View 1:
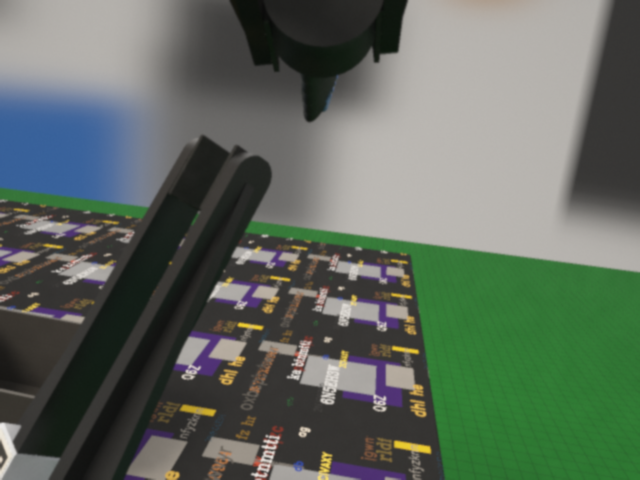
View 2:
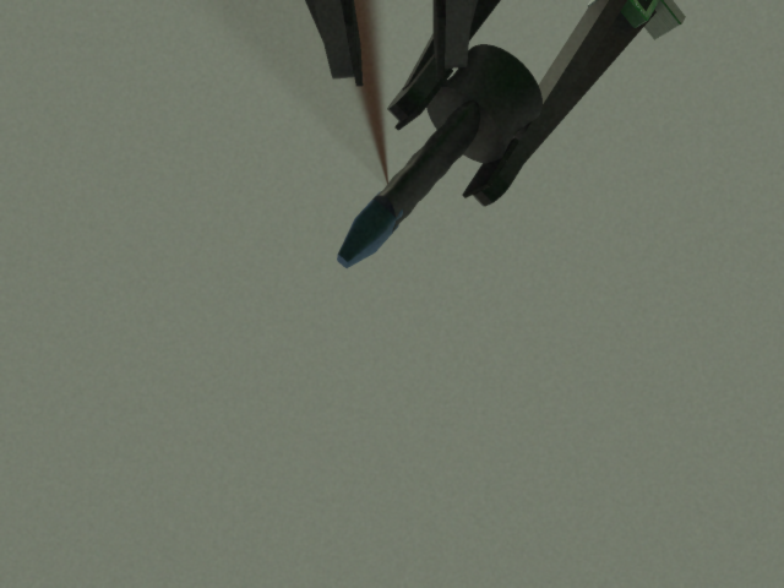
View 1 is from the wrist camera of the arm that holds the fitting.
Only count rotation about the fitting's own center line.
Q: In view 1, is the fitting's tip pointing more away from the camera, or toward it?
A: Away
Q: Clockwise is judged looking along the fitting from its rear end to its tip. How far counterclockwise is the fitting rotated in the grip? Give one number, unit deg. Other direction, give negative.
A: -21
